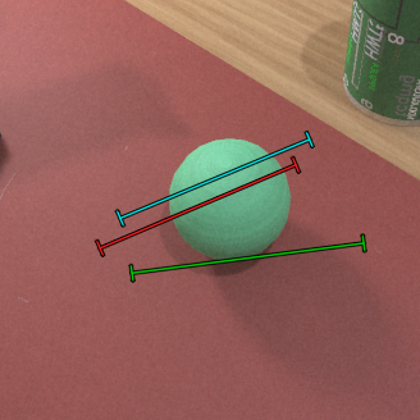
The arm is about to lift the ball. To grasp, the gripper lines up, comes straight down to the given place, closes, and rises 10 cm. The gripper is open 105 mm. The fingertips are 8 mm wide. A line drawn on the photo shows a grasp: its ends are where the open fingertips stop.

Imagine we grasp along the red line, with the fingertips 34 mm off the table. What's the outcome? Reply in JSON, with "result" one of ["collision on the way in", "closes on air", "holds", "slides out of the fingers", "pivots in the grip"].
{"result": "holds"}
